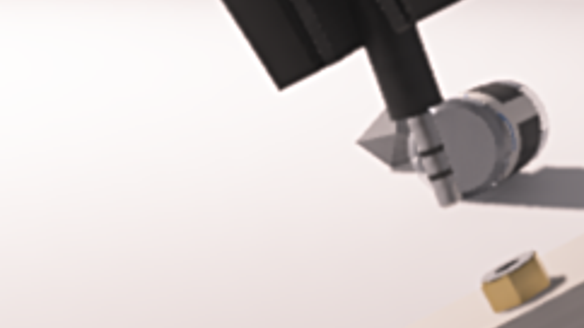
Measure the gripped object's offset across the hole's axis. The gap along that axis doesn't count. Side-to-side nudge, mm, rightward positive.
2.7 mm

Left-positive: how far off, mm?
2.7 mm

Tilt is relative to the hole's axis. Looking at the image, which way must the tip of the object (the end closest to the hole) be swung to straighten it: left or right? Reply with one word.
right

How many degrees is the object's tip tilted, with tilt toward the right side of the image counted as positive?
-8°
